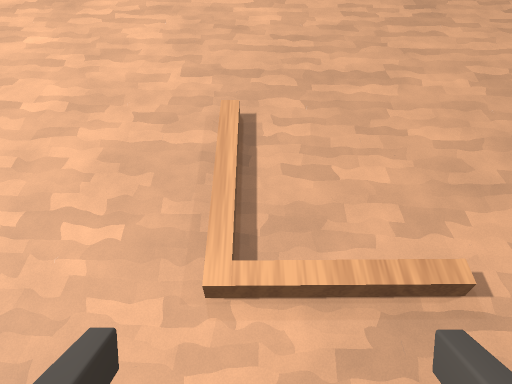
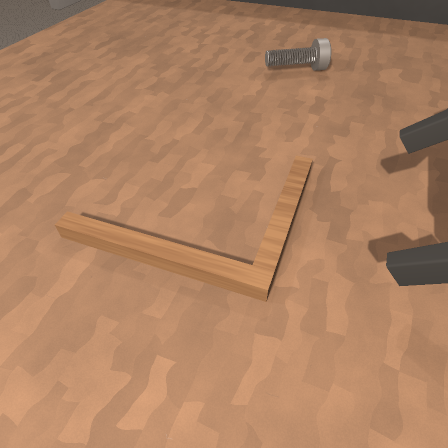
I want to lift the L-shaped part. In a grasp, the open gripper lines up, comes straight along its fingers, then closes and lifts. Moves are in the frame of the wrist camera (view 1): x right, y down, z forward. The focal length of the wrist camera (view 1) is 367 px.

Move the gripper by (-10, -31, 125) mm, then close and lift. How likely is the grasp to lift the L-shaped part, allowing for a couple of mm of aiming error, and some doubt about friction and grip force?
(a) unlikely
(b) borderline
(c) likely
c
